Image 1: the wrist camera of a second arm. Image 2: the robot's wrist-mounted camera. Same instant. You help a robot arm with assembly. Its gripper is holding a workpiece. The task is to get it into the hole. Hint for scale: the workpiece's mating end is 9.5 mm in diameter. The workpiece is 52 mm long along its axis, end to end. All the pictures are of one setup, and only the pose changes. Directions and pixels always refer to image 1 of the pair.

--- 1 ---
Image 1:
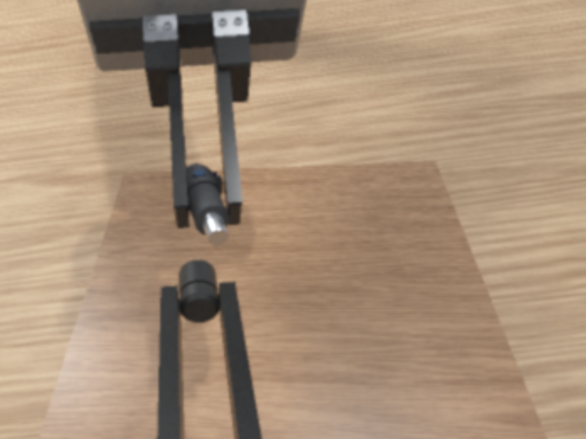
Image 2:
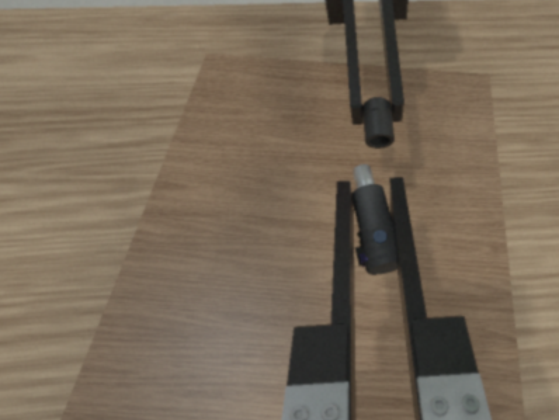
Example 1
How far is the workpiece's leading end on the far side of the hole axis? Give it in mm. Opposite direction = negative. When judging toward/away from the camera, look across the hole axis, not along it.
-5.7

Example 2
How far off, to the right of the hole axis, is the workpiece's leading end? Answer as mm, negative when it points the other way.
11.0

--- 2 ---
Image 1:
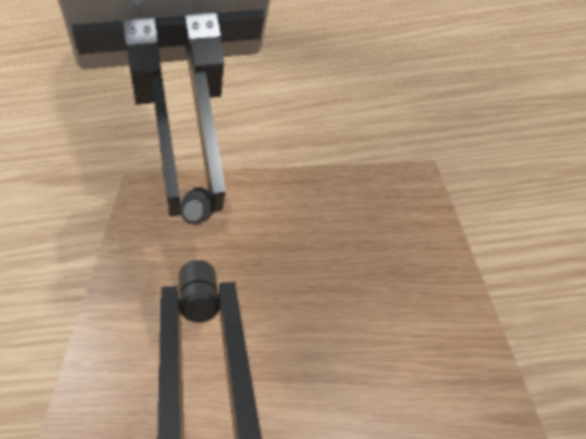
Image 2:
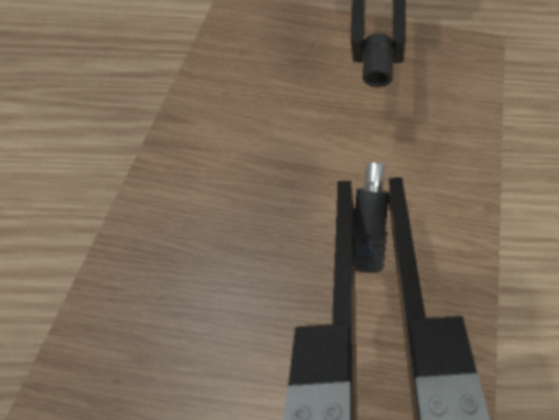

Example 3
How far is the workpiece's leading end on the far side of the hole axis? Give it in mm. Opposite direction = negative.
-3.5

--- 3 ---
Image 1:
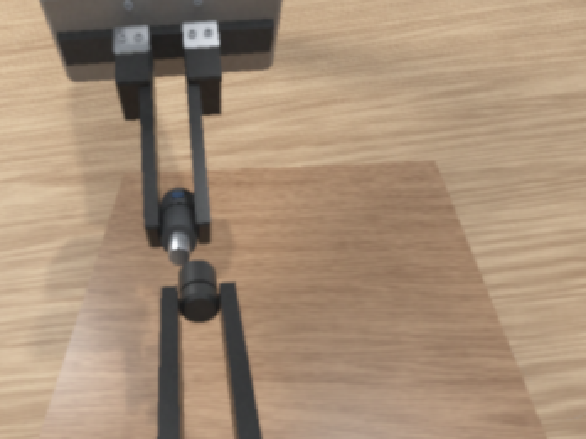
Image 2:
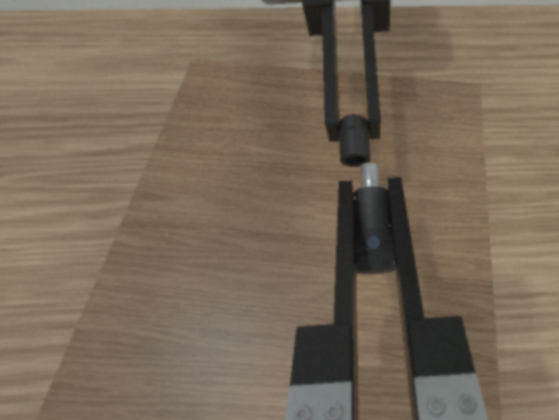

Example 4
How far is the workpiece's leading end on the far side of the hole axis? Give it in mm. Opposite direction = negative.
-5.4

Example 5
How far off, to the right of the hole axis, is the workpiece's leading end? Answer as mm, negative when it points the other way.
-7.3

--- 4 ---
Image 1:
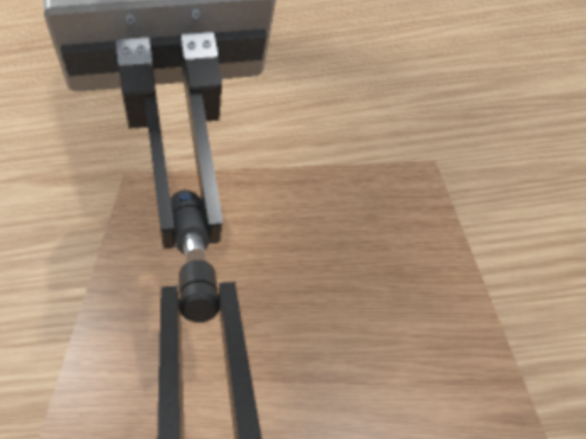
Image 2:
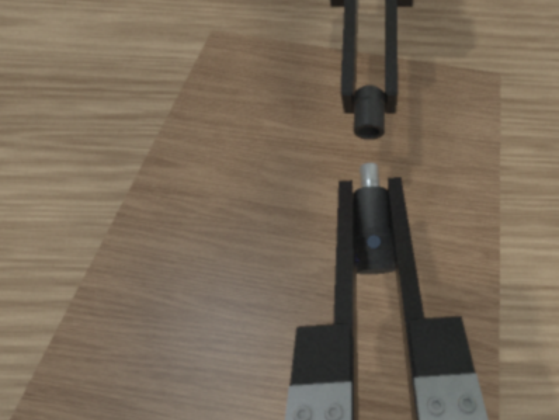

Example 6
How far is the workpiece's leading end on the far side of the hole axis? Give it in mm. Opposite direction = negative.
2.6

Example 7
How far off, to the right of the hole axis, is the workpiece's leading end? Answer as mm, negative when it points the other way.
-0.2
